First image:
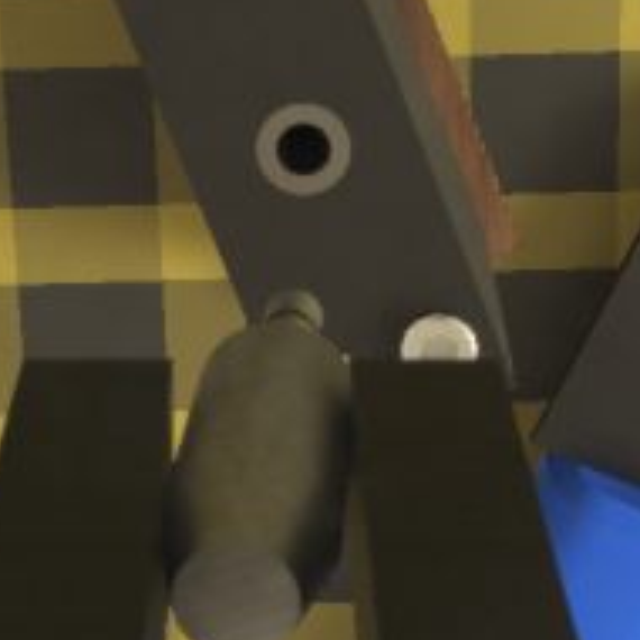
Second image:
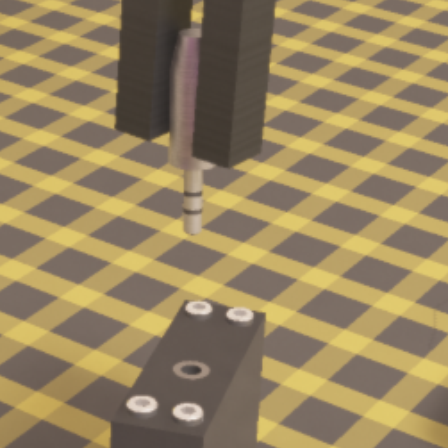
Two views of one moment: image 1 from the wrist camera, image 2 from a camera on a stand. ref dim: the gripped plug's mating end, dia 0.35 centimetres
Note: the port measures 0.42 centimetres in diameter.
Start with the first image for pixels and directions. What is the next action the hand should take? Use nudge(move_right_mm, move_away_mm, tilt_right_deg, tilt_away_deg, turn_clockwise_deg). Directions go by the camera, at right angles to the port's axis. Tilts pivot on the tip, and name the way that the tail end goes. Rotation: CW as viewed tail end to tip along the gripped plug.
nudge(-0.1, -2.0, 3, 0, 0)
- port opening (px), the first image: (303, 149)
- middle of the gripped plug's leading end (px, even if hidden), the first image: (294, 312)
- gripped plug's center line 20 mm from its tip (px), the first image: (268, 440)
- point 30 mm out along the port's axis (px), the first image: (295, 282)
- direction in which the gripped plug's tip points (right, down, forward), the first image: [0.08, -0.20, 0.98]
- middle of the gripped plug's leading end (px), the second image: (192, 232)
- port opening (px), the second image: (191, 369)
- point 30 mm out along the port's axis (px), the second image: (198, 229)
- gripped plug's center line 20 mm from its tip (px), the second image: (193, 131)
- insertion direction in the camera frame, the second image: [-0.06, 0.91, 0.41]
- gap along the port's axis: 30 mm
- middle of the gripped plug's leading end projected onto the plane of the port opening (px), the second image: (185, 373)
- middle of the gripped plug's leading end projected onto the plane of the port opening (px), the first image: (303, 174)
